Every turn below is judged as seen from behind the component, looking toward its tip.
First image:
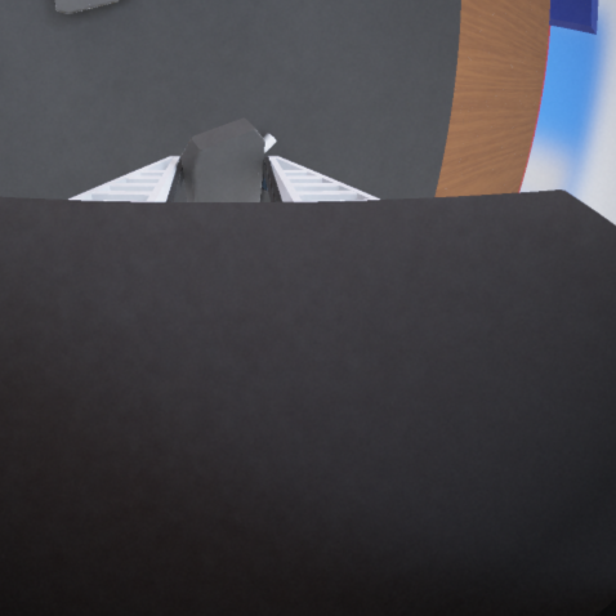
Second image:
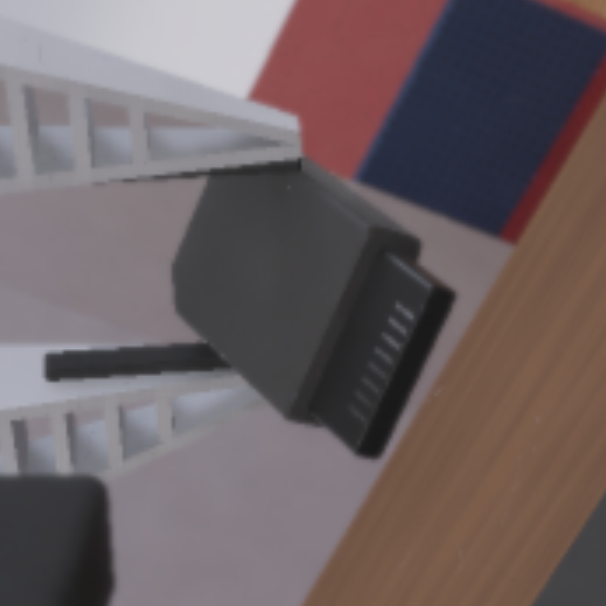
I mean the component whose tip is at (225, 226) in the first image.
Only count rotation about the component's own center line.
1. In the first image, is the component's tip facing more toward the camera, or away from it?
away
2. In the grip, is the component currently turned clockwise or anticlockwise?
anticlockwise
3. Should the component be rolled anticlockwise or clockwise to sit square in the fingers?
clockwise
